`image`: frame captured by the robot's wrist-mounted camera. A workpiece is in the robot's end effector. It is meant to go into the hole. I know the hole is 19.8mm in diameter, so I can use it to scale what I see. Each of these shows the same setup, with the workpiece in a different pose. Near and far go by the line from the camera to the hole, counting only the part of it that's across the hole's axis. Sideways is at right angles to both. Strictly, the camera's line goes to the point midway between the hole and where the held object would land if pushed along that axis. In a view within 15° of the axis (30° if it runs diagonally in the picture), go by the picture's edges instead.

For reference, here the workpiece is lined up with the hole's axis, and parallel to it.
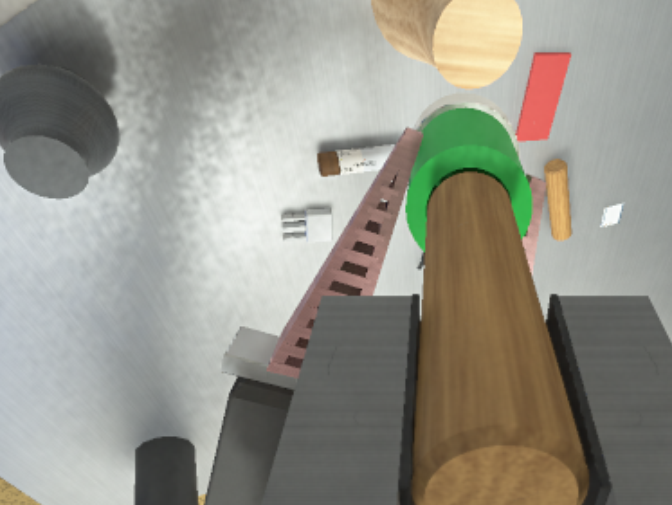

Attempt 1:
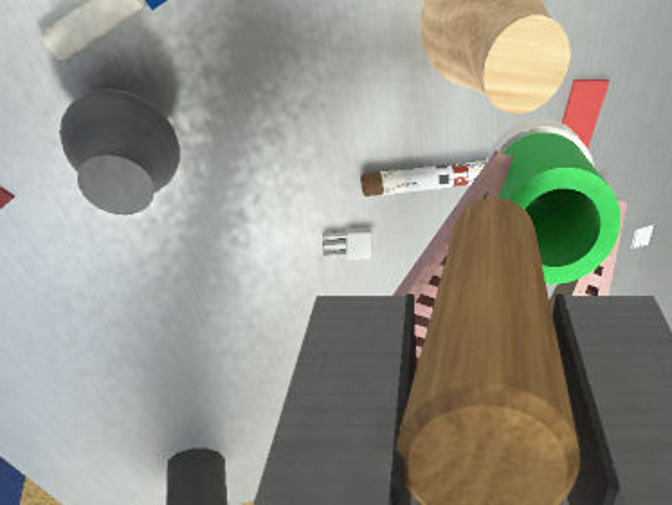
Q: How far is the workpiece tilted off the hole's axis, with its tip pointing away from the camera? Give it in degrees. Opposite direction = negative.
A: +6

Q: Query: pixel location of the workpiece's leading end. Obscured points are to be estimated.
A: (493, 237)

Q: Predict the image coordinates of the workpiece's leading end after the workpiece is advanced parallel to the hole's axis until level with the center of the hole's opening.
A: (492, 229)

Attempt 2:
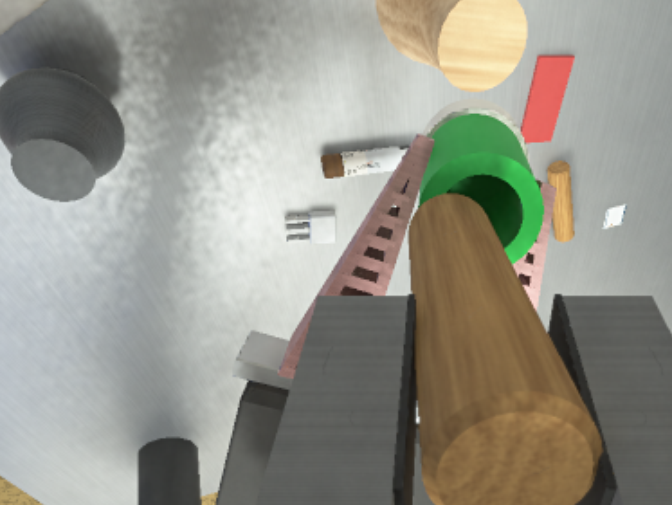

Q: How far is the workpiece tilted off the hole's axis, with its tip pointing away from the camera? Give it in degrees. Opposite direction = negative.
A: +5

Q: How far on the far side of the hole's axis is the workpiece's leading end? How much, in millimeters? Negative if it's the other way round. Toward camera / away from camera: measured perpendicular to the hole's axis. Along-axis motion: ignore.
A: +2.7

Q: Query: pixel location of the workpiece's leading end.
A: (449, 233)

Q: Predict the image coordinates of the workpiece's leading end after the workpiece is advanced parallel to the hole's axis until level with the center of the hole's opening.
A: (449, 231)

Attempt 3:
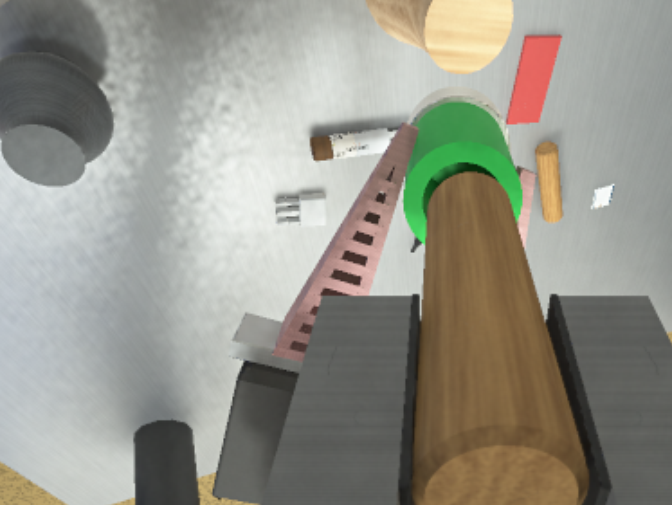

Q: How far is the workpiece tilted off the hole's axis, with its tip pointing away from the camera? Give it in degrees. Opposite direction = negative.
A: +2

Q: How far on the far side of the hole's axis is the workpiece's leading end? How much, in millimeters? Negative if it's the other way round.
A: -1.5

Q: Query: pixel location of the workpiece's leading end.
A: (469, 212)

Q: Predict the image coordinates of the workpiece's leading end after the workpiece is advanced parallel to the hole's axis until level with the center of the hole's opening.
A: (466, 196)

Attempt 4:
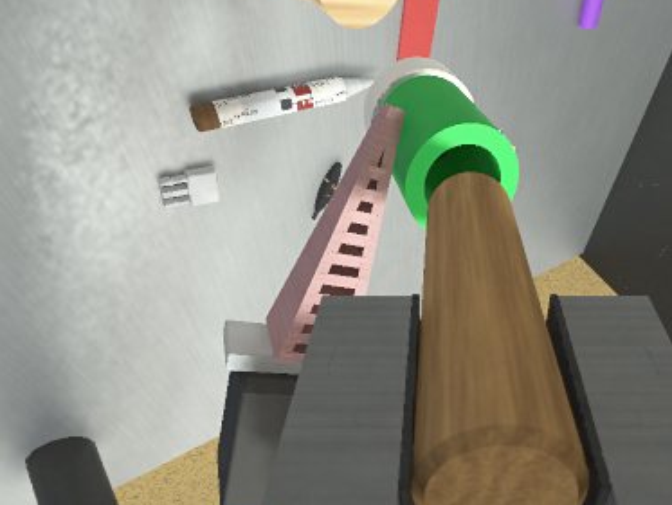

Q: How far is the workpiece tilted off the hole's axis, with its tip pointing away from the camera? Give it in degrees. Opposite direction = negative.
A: +15

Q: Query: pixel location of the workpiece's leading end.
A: (469, 212)

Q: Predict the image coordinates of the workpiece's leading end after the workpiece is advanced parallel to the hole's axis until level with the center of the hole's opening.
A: (452, 187)

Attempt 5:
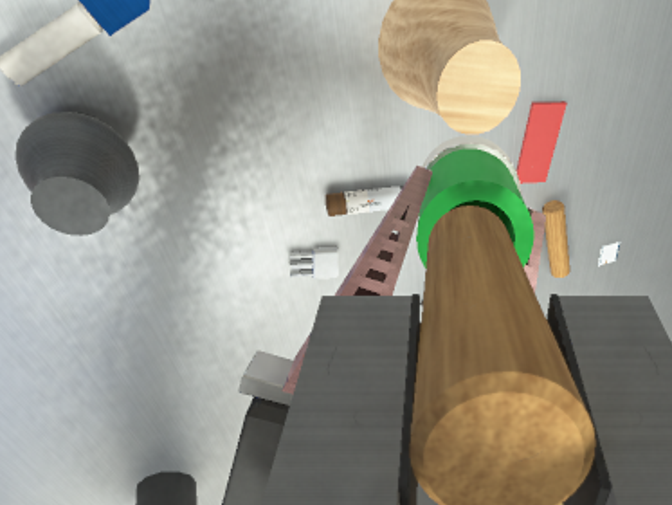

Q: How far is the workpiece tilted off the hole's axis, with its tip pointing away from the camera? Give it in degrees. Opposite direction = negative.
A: +5

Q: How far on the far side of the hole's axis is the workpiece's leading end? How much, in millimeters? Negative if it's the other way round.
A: -1.4

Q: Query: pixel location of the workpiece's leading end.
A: (468, 245)

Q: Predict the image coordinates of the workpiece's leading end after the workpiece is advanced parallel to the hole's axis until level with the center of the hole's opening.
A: (467, 236)

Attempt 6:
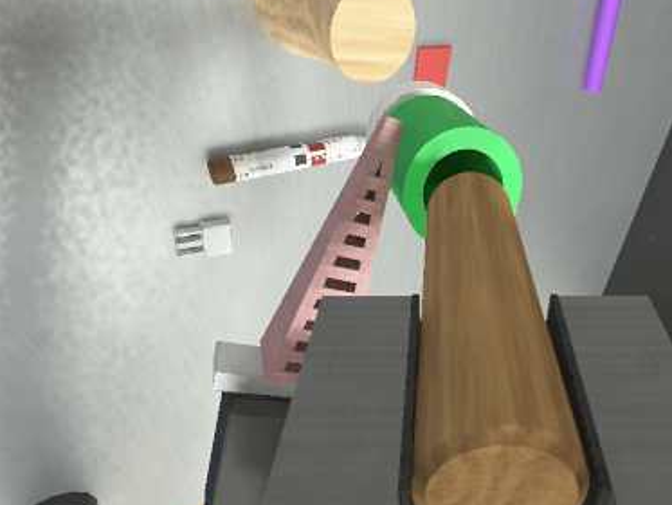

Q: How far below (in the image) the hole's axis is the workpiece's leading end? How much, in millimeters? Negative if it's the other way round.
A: +2.3

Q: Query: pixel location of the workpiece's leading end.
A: (469, 212)

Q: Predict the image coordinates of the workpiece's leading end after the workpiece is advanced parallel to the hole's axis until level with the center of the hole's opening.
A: (460, 202)

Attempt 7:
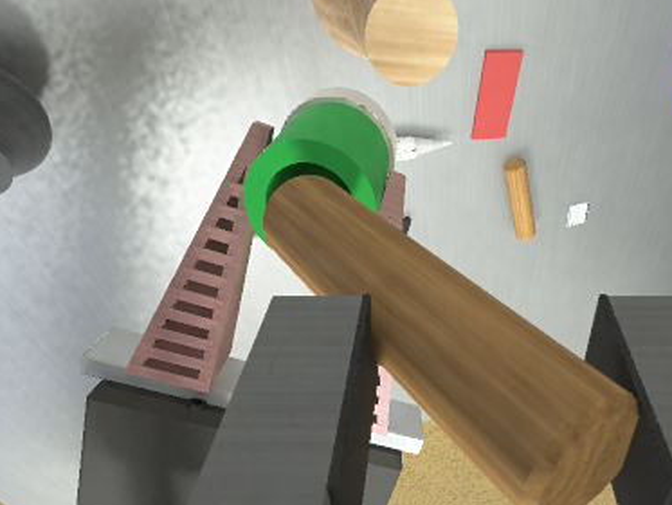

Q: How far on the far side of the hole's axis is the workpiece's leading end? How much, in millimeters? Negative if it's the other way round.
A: 0.0

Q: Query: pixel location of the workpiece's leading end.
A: (305, 218)

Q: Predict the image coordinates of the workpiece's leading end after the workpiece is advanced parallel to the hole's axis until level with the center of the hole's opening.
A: (310, 207)
